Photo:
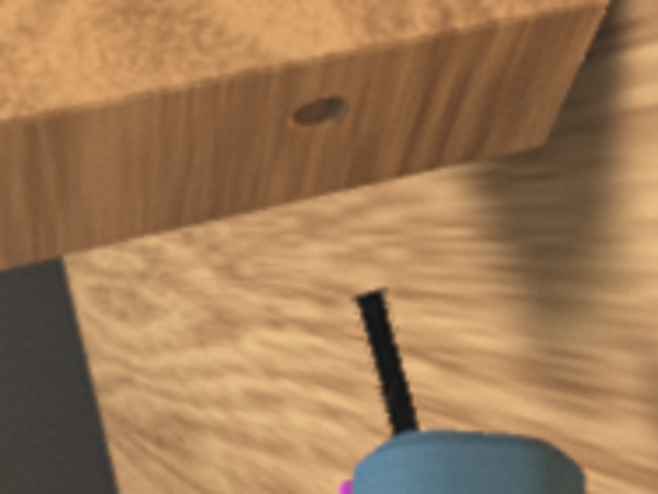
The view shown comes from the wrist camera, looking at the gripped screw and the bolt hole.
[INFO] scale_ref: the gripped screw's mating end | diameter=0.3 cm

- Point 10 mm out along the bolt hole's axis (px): (362, 228)
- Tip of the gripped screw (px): (369, 292)
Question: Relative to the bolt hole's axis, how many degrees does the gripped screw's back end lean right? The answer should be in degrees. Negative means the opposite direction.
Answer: -6
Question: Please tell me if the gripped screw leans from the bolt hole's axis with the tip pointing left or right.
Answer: Right
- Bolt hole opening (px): (319, 115)
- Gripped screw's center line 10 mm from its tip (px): (403, 420)
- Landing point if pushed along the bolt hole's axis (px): (313, 144)
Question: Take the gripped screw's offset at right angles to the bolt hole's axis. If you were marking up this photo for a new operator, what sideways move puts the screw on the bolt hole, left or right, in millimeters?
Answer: Right, 1.2 mm
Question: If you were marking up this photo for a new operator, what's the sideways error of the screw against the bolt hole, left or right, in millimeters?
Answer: Left, 1.2 mm
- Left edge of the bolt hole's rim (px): (294, 125)
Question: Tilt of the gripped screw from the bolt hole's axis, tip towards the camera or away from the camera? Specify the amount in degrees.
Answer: Towards, 19 deg
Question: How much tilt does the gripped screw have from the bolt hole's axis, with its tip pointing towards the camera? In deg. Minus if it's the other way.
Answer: 19
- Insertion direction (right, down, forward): [-0.34, -0.87, 0.37]
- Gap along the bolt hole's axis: 13.3 mm
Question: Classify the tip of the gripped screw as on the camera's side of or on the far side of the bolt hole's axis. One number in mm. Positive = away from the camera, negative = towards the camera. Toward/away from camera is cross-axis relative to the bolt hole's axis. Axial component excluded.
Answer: 4.0
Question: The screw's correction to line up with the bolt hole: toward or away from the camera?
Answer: Toward
